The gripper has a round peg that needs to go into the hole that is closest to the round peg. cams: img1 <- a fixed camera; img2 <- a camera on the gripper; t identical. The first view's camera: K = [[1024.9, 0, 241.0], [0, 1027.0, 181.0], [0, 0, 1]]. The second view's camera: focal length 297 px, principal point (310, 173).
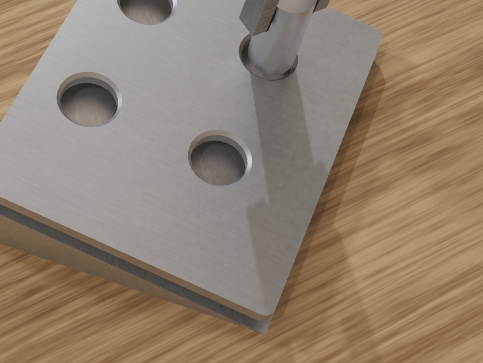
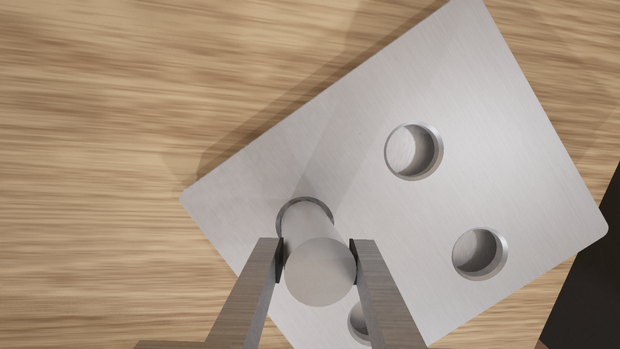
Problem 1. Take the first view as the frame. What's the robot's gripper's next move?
Swing the round peg's tail end 2° right and 5° away from the camera, pivoting on its leading end. Move the round peg 1.3 mm left. Then slide it straight in.
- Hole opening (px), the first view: (268, 55)
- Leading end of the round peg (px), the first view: (271, 54)
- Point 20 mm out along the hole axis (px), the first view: (277, 34)
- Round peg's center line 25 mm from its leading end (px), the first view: (279, 30)
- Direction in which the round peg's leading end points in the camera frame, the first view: [-0.15, 0.41, 0.90]
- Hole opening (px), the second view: (305, 225)
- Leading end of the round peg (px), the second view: (304, 224)
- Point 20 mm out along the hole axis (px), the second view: (305, 237)
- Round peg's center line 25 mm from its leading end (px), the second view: (309, 238)
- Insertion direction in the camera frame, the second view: [-0.02, -0.14, 0.99]
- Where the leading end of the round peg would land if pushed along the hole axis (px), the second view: (304, 222)
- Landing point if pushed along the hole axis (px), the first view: (270, 57)
